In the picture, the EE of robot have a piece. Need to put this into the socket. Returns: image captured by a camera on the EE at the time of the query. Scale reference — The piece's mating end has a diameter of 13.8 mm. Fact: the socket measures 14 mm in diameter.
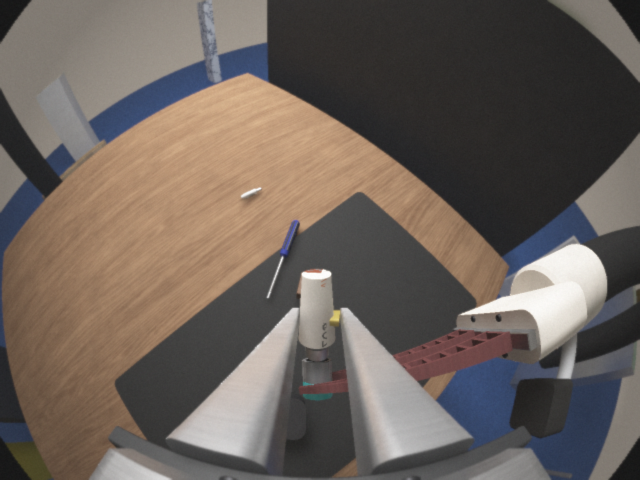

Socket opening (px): [317, 359]
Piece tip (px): [317, 354]
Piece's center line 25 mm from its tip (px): [316, 319]
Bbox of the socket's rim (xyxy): [305, 357, 328, 361]
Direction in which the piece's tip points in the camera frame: [0.00, 0.98, 0.20]
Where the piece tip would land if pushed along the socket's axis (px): [317, 360]
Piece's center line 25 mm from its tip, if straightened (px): [316, 313]
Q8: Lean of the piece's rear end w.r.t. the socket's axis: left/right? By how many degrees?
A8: 0°
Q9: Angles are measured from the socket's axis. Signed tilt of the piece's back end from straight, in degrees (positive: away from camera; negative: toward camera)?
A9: -31°
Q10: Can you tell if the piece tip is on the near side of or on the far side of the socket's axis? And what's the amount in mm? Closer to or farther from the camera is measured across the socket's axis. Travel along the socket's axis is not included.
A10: Can't tell exactly from this view: probably between 7 mm to the near side and 7 mm to the far side. A closer look or another angle would help.
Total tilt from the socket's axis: 31°
